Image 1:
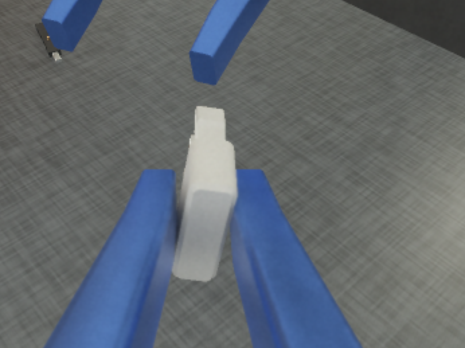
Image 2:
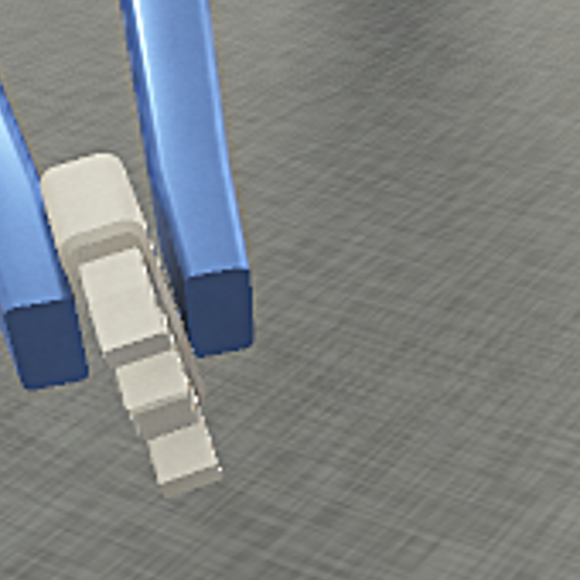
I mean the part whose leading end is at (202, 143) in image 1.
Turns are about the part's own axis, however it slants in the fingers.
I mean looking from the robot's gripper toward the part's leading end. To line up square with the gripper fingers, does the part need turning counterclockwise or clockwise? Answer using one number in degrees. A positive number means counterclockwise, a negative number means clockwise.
10
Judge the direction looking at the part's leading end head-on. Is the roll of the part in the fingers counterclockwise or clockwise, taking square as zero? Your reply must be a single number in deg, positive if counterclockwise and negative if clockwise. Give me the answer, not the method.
10
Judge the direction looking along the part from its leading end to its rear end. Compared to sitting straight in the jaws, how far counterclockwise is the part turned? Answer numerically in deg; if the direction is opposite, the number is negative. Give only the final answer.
10
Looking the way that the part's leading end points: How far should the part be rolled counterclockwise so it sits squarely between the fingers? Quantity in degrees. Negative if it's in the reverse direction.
10
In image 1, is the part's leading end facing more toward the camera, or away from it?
away
